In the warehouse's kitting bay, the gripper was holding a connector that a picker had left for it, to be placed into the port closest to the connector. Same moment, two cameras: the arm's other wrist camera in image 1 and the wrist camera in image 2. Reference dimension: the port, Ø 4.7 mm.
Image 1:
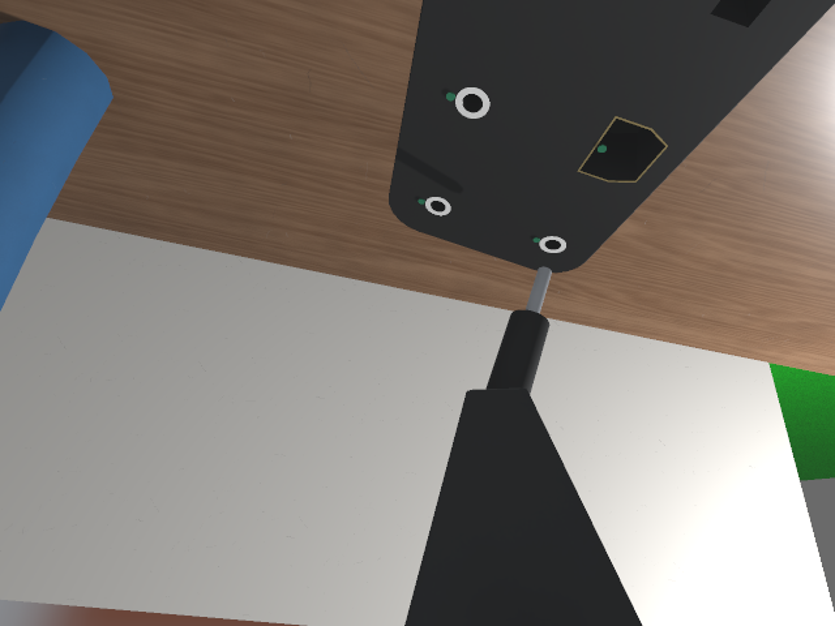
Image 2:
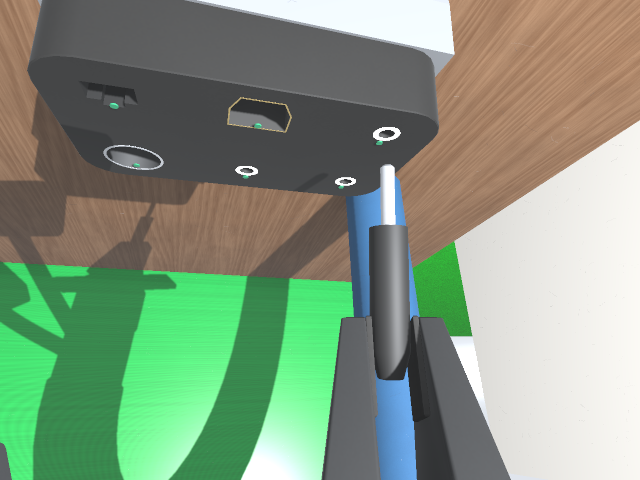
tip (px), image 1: (545, 269)
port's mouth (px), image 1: (552, 244)
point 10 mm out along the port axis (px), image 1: (548, 271)
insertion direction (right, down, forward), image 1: [0.26, -0.85, 0.46]
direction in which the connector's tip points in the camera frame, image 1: [0.37, -0.82, 0.44]
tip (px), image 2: (387, 165)
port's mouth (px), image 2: (386, 134)
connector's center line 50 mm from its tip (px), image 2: (390, 345)
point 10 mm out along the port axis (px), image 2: (388, 165)
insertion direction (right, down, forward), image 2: [0.00, -0.97, 0.25]
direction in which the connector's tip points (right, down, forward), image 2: [0.01, -0.99, 0.14]
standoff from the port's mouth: 9.6 mm
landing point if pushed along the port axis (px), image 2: (385, 135)
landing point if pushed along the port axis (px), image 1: (549, 244)
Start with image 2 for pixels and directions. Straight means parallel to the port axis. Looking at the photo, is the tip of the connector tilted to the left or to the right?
To the right.
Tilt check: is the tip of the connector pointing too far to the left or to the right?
right
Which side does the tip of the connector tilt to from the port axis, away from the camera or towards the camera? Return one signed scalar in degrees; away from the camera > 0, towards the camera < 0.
-6
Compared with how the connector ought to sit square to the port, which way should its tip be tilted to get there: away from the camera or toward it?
Away from the camera
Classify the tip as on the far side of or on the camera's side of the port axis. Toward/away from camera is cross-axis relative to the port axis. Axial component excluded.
far side
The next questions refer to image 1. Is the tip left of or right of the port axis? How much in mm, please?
left, 1.0 mm
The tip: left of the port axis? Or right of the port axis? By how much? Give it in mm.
left, 1.0 mm
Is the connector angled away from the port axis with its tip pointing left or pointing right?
right
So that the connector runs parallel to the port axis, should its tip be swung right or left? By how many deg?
left, 6 deg
